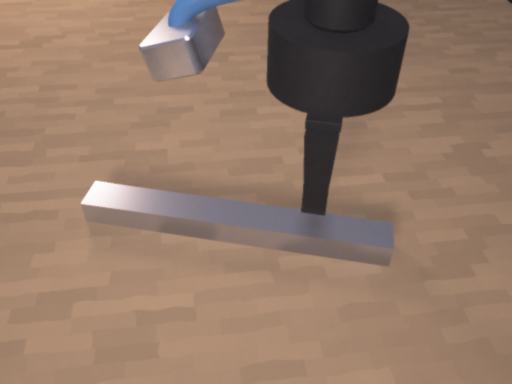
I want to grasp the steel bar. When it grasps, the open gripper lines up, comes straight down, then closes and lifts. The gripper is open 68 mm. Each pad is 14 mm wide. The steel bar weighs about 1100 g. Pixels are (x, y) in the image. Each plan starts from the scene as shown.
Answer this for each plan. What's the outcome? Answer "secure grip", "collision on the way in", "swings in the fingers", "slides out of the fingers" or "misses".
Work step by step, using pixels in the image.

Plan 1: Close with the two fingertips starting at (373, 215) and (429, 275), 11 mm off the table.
Way in: clear.
The fingers overlap it by 9 mm from their tips.
They meet a corner or a slope.
That's too steep for friction to hold.
Answer: slides out of the fingers

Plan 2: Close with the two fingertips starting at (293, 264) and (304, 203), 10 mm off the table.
Way in: clear.
The fingers overlap it by 10 mm from their tips.
Width at the pads: 28 mm
Once gripped, the pads press on it head-on.
Weight: about 1100 g
Center of mass: (235, 221), 52 mm horizontally from the middle of where it's gripped
That's more twist than the pads can resist.
Answer: swings in the fingers

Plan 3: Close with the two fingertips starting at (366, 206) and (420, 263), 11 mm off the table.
Way in: clear.
The fingers overlap it by 8 mm from their tips.
They meet a corner or a slope.
That's too steep for friction to hold.
Answer: slides out of the fingers

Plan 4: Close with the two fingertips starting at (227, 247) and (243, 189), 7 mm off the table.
Way in: clear.
The fingers overlap it by 13 mm from their tips.
Width at the pads: 28 mm
Once gripped, the pads press on it head-on.
Weight: about 1100 g
Center of mass: (235, 221), 1 mm horizontally from the middle of where it's gripped
The pads can hold that.
Answer: secure grip

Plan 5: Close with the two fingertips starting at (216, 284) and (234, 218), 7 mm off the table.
Way in: a finger hits the steel bar at (244, 203).
Answer: collision on the way in

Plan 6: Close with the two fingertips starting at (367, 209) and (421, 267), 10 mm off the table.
Way in: clear.
The fingers overlap it by 10 mm from their tips.
They meet a corner or a slope.
That's too steep for friction to hold.
Answer: slides out of the fingers
